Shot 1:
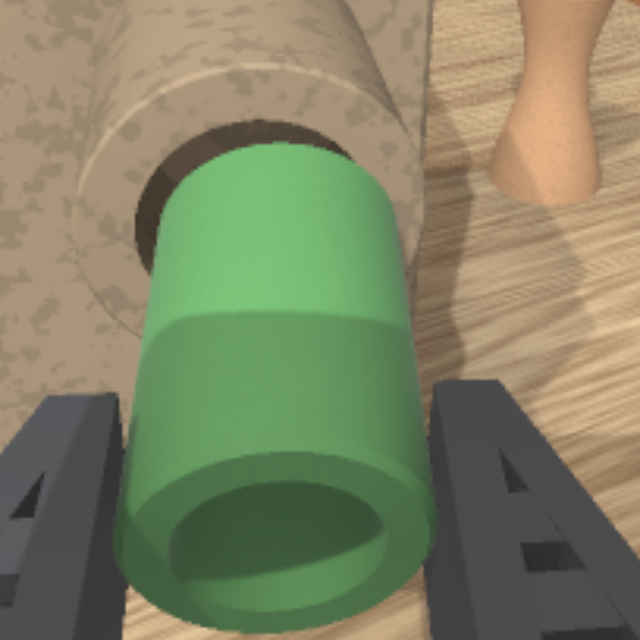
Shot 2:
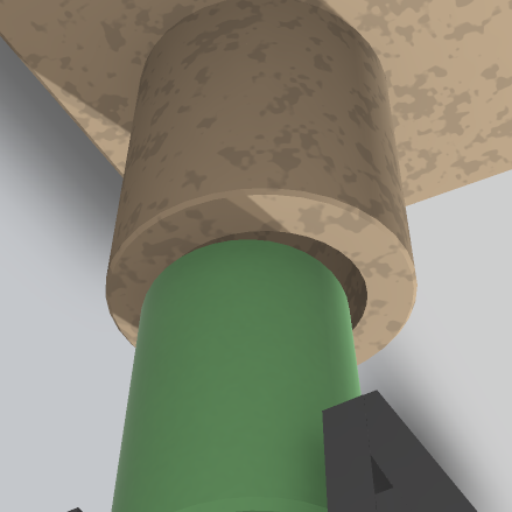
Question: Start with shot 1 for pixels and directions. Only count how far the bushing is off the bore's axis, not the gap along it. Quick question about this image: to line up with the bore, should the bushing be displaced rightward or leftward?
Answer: It should be displaced leftward.
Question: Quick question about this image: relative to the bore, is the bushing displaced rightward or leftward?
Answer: It's displaced rightward.
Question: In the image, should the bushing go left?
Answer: Yes
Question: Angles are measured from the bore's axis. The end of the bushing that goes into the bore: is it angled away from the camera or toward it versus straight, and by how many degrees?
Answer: Toward the camera, 8°
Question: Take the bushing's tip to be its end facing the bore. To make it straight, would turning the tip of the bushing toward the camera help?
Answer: No
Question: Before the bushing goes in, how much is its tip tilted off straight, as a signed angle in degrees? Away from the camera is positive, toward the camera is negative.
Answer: -8°
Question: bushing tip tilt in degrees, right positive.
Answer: 7
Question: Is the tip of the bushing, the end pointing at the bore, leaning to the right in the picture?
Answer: Yes
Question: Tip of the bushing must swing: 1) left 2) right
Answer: 1
